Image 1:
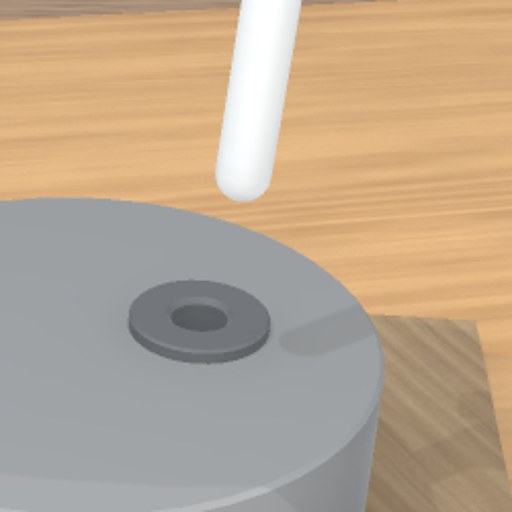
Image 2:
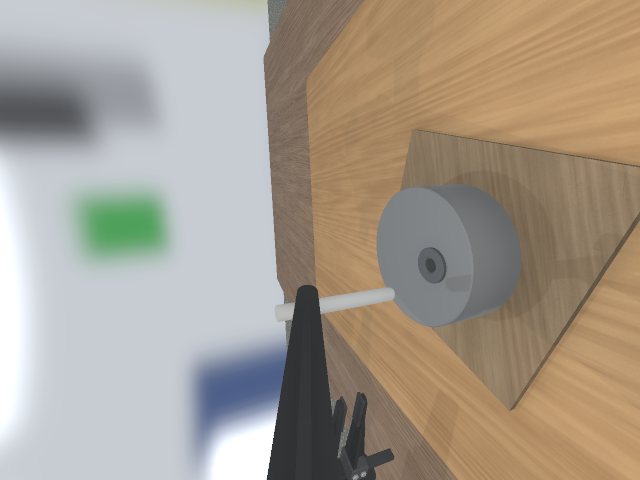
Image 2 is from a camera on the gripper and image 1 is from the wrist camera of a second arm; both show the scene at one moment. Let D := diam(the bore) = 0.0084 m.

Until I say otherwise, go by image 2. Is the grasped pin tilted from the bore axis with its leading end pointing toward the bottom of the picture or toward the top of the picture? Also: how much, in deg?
down, 1°
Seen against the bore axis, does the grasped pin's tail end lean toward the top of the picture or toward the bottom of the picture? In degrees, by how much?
up, 1°
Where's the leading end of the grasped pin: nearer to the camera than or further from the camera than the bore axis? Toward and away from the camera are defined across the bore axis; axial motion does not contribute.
further
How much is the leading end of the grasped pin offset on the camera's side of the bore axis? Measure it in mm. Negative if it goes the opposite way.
-5
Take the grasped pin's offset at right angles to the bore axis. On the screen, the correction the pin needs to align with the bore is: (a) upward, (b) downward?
(a) upward
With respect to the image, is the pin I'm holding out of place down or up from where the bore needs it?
down
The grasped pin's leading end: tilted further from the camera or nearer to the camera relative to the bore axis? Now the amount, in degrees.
further, 7°
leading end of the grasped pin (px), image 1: (239, 199)
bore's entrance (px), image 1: (199, 313)
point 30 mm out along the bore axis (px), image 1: (213, 124)
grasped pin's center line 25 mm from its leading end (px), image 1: (269, 14)
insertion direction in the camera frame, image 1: [-0.04, 0.82, 0.57]
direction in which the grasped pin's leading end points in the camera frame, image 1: [-0.13, 0.87, 0.48]
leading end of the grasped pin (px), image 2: (393, 293)
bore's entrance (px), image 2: (429, 265)
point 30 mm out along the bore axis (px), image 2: (384, 273)
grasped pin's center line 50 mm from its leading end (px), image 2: (311, 307)
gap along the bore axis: 25 mm
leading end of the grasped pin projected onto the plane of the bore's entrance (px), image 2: (429, 285)
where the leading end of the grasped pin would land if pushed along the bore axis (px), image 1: (226, 357)
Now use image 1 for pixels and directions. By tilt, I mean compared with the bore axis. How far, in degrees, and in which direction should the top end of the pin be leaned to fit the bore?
4° to the left
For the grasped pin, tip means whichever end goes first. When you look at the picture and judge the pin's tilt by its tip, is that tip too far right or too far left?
The tip is too far left.
